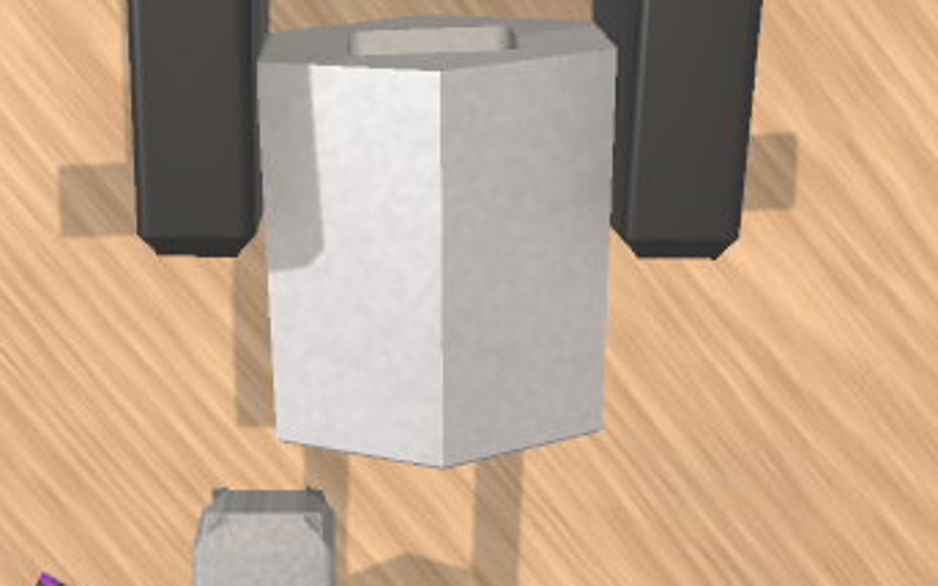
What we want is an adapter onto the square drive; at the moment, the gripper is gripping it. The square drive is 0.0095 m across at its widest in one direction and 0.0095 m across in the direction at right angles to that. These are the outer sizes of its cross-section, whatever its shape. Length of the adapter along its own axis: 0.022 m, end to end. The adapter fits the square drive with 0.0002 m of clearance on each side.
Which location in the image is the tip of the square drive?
[265, 501]
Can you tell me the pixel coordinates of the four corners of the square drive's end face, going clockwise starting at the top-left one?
[213, 484], [323, 485], [320, 519], [204, 518]
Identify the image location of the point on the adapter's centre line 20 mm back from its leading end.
[432, 83]
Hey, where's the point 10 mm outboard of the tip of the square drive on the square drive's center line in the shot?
[263, 355]
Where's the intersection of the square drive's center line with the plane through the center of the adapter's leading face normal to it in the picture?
[263, 396]
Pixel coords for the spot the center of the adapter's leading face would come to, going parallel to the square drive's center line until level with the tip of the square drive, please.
[432, 515]
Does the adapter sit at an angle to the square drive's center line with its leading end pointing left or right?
Right
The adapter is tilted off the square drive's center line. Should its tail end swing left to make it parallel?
No
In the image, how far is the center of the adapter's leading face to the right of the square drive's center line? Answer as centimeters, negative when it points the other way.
1.13
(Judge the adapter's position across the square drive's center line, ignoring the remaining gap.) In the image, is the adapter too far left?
No
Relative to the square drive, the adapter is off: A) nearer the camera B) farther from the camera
A
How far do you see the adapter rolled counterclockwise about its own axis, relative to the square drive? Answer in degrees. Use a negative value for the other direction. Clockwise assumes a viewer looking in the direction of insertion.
0
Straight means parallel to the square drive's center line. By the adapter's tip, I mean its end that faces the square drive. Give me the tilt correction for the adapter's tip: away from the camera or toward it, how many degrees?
Toward the camera, 4°
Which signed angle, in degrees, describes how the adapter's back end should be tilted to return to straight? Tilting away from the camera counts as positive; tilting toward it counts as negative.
+4°
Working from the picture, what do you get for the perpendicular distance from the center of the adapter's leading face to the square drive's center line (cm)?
1.17 cm
